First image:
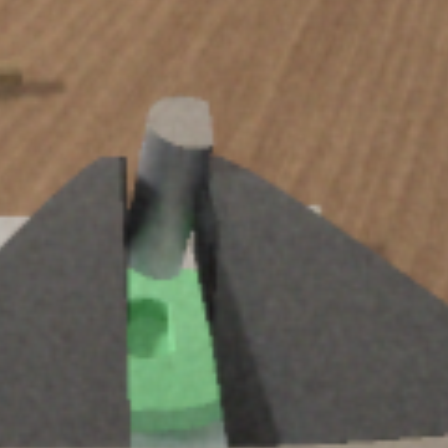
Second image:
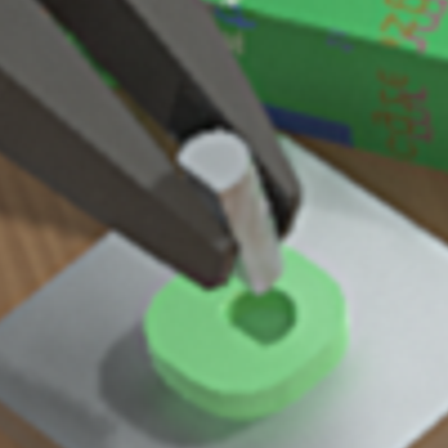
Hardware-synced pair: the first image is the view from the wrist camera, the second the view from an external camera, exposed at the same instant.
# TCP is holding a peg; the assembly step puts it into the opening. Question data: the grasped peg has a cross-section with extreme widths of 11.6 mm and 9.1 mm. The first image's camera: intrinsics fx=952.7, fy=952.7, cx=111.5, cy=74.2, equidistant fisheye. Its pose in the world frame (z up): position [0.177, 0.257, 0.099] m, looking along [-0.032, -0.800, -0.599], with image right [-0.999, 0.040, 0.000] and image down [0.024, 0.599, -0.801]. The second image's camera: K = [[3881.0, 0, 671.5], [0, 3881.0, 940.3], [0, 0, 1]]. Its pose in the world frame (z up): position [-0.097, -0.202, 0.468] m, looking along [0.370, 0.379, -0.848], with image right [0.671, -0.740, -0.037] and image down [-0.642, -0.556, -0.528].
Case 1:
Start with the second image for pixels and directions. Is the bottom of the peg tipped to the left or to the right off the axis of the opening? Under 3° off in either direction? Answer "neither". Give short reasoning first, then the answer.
Bottom at (250, 266)
20 mm back along its center line: (223, 192)
If it were straight, that would be at (234, 182)
The difference has a component of 12.6 px to the left
At about 6.24 px/mm, that's 12.6 / 6.24 = 2.0 mm
Its back end leans asin(2.0 / 20) = 6° that way, so its bottom points to the right
Answer: right
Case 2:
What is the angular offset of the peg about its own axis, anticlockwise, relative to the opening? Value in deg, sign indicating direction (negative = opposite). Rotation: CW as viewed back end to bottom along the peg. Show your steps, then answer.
Across its bottom, its midline runs from (231, 283) to (270, 248)
Matched to the opening, that would run from (231, 284) to (269, 248)
So it's rolled about 2° clockwise
Answer: -2
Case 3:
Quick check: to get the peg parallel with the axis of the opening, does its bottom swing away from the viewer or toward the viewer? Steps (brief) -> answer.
If it were straight, the peg would be seen about 43° from end-on
It's seen about 38° from end-on
Its back end leans 43 - 38 = 5° toward the viewer, so its bottom points away from the viewer
Answer: toward
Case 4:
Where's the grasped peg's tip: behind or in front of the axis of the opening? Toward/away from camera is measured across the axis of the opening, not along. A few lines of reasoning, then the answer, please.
The second image: bottom at (250, 266), opening at (257, 316)
The first image: bottom at (157, 253), opening at (147, 326)
Let g be the gap along the axis, d the offset away from the second image's camera, and s the offset to the right in the second image
s ≈ 0.4 mm
In the second image it looks 8.3 mm out along the axis: 0.67 g + 0.75 d = 8.3
In the first image it looks 12.0 mm out along the axis: 0.62 g - 0.68 d + 0.4 s = 12.0
Solving: g = 15.8 mm, d = -3.0 mm
Answer: in front
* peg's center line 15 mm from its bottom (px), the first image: (173, 185)
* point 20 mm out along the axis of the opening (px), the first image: (150, 248)
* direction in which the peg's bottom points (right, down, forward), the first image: [-0.13, 0.80, 0.59]
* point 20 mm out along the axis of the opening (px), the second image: (242, 235)
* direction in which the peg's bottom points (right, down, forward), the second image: [0.12, 0.44, 0.89]
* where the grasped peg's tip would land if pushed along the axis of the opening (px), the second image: (263, 329)
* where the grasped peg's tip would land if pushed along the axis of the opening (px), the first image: (154, 314)
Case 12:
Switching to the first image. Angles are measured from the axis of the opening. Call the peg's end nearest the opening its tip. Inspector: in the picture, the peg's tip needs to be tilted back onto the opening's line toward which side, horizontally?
Right
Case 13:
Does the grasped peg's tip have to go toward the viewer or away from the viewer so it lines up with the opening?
toward
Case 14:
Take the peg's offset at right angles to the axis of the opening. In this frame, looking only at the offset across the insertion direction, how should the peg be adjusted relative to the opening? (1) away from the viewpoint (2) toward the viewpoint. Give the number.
2
